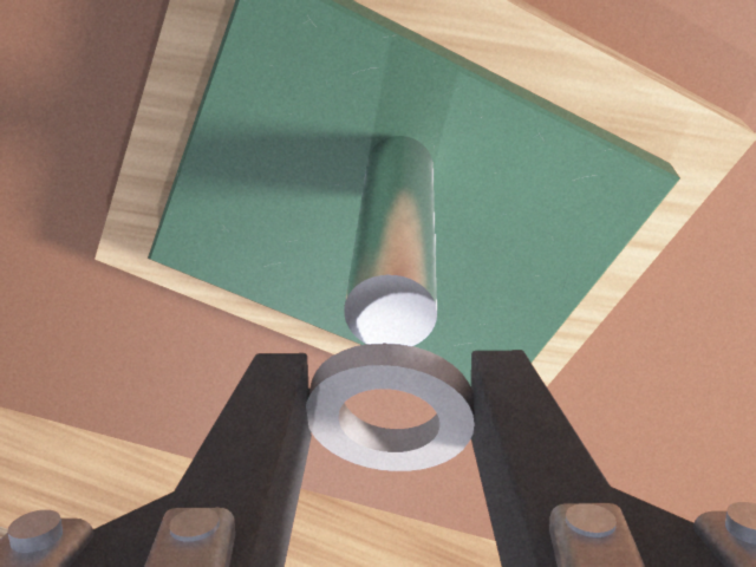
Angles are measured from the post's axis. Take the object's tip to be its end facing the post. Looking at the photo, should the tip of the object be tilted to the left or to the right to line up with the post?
To the left.
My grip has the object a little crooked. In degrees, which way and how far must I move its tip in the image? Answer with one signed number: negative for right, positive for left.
2°
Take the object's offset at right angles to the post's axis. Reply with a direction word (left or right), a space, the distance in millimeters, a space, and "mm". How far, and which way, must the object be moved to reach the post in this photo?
left 1.0 mm
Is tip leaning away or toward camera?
toward
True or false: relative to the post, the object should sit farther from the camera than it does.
False
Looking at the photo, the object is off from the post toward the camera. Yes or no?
No
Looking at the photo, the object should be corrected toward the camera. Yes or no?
Yes
